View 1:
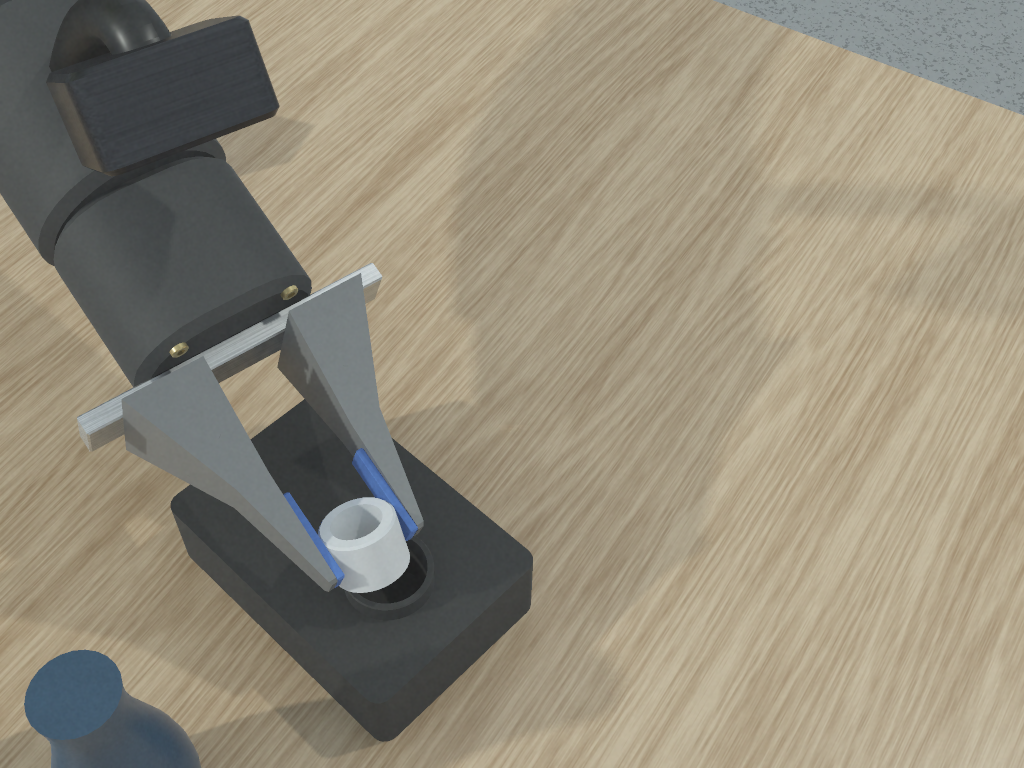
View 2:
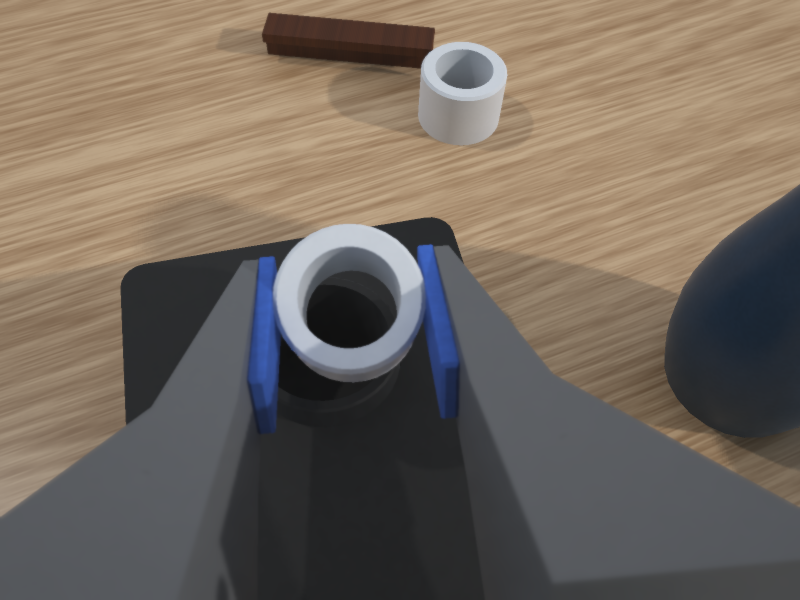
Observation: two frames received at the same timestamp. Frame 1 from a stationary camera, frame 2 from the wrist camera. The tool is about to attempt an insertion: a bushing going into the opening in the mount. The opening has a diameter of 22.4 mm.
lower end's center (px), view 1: [372, 565]
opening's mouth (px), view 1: [387, 568]
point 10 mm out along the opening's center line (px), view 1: [385, 549]
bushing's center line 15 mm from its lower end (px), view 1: [357, 524]
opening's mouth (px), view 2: [323, 340]
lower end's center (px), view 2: [351, 314]
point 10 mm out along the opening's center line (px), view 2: [320, 308]
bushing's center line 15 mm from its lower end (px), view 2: [349, 297]
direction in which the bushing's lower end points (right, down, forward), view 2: [-0.03, 0.18, 0.98]
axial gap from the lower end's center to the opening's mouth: 7.3 mm
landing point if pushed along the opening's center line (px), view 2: [352, 337]
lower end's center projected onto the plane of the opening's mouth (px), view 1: [374, 578]

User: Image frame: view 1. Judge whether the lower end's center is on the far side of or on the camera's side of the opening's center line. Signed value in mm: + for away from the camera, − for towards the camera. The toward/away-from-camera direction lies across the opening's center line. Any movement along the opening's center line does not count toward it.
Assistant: -2.5

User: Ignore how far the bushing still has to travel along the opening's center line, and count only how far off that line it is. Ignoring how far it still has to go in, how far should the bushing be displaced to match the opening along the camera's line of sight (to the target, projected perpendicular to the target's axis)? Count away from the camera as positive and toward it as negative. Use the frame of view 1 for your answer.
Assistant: +2.5 mm

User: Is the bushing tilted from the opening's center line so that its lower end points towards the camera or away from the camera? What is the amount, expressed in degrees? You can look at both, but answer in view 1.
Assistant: towards, 20°

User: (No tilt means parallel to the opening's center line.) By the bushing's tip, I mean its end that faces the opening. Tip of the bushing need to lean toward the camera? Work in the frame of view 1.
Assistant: No

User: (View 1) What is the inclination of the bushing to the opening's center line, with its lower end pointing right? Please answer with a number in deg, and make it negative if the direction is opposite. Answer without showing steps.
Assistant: 9

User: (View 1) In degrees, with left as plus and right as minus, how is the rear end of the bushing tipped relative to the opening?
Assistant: +9°

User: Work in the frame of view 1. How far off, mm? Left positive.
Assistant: 4.2 mm

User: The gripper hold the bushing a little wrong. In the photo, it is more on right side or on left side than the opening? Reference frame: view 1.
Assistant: Left side
